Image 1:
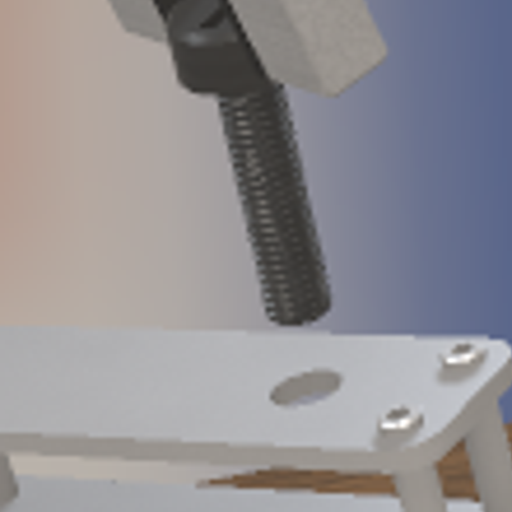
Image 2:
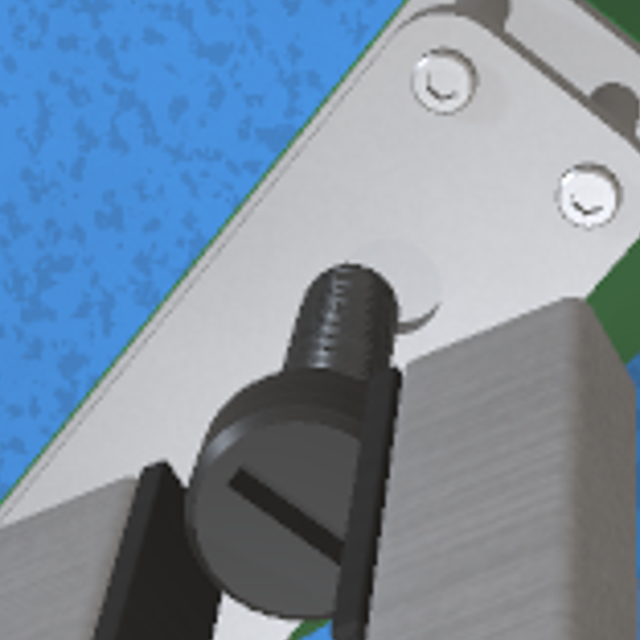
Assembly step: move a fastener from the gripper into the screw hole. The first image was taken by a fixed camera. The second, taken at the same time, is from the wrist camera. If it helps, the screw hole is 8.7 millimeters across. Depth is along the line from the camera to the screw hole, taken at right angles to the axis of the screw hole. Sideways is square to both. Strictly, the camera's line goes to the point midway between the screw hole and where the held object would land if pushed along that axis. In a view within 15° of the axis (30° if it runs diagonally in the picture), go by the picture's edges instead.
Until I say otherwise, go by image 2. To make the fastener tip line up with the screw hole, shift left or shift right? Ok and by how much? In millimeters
right, 2.2 mm
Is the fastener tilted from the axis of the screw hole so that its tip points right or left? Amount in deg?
left, 5°
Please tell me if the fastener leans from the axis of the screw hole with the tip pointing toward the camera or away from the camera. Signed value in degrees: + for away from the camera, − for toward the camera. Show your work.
If it were straight, the fastener would be seen about 25° from end-on
It's seen about 21° from end-on
Its tail end leans 25 - 21 = 4° toward the camera, so its tip points away from the camera
So: 4
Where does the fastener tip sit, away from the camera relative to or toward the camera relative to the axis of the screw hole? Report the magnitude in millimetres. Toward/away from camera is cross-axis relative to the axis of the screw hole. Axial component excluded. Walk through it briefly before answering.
Image 2: tip at (351, 308), screw hole at (390, 287)
Image 1: tip at (299, 309), screw hole at (306, 388)
Let g be the gap along the axis, d the offset away from image 2's camera, and s the offset to the right in image 2
s ≈ -2.2 mm
In image 2 it looks 2.9 mm out along the axis: 0.41 g + 0.91 d + 0.01 s = 2.9
In image 1 it looks 9.0 mm out along the axis: 0.91 g + 0.18 d - 0.38 s = 9.0
Solving: g = 9.2 mm, d = -0.9 mm
So: toward, 0.9 mm
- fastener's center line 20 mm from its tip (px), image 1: (265, 159)
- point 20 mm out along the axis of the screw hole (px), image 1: (262, 236)
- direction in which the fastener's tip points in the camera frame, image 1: [0.19, 0.84, 0.50]
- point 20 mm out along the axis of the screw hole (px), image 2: (345, 385)
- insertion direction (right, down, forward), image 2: [0.09, -0.30, 0.95]
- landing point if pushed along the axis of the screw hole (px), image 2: (371, 266)
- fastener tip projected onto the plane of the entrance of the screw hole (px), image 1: (319, 378)
